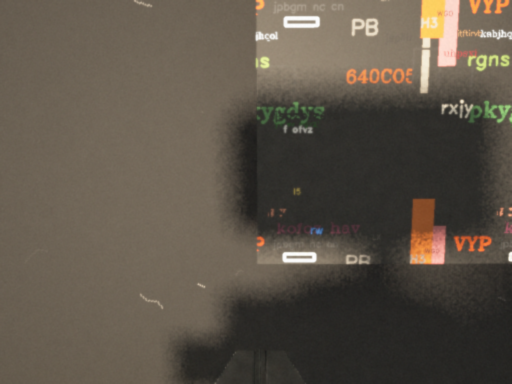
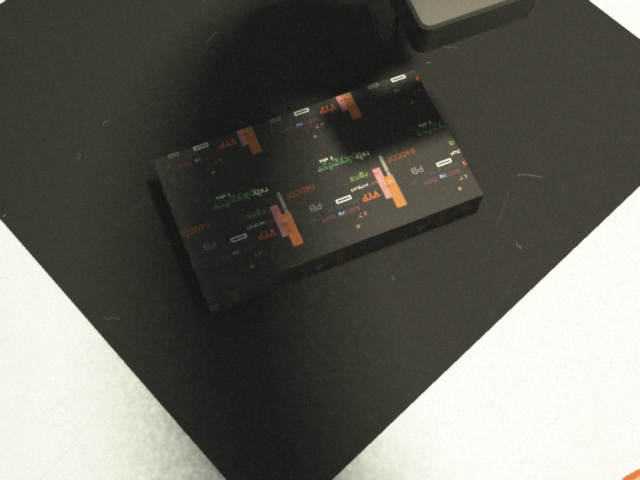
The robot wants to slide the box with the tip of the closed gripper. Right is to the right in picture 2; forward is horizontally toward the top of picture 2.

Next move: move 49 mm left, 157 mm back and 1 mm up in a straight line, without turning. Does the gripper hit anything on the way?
Yes
